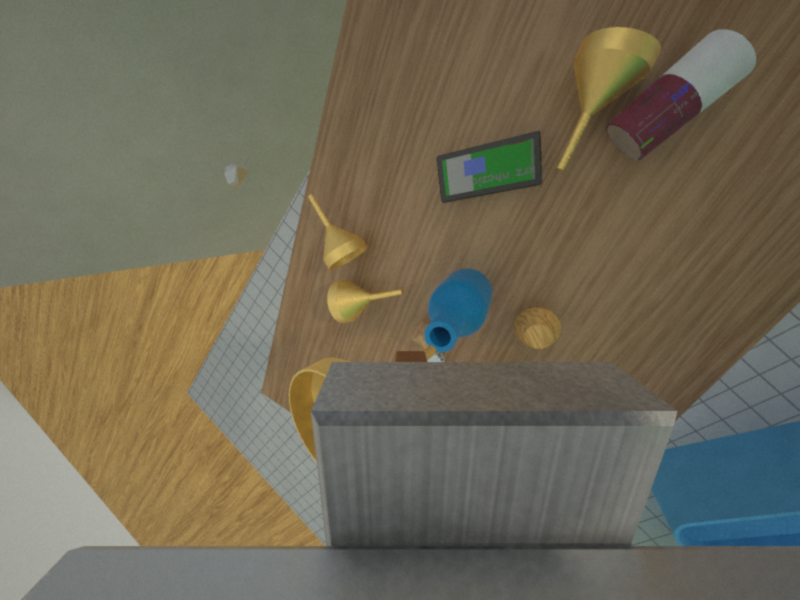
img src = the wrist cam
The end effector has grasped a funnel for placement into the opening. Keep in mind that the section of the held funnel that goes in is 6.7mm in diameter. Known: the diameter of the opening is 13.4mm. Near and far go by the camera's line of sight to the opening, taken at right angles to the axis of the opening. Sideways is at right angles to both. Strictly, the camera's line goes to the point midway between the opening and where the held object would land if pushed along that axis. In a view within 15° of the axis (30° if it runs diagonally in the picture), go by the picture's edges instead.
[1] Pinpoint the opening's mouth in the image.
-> (440, 336)
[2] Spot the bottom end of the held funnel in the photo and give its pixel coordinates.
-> (431, 350)
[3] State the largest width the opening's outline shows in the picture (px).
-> 22
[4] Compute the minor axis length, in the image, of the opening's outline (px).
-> 19
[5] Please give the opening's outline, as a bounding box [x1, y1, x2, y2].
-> [429, 326, 450, 346]
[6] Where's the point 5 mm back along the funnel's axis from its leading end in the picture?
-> (427, 353)
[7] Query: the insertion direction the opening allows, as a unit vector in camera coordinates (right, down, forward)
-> [0.35, -0.27, 0.90]
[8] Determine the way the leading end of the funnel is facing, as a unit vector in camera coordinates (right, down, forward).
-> [0.59, -0.25, 0.77]
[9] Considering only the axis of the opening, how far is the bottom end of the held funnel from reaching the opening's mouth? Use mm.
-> 23.6 mm
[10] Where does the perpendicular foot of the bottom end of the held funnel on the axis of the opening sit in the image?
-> (430, 353)
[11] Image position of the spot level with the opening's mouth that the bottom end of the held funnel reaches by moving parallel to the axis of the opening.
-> (441, 333)
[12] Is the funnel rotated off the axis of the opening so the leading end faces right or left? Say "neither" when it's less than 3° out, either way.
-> right
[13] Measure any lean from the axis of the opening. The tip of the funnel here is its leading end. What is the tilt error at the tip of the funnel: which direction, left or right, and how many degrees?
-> Right, 13°
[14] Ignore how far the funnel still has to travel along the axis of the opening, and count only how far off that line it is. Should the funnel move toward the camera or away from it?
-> away
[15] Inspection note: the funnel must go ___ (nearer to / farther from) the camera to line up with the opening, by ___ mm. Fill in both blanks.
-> Farther from, 2.4 mm
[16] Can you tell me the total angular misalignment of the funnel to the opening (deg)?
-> 16
